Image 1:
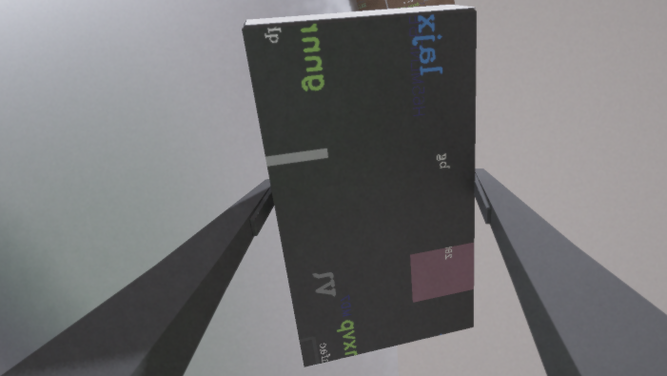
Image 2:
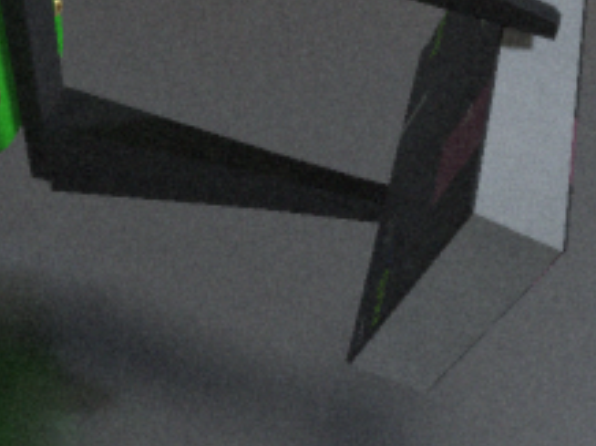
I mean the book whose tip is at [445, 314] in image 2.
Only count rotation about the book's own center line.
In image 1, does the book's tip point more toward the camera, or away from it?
Away
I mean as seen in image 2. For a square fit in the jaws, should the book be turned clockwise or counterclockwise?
Counterclockwise
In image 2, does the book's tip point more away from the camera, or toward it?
Toward
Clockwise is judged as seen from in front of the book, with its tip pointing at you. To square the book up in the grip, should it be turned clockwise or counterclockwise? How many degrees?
Counterclockwise, 14°
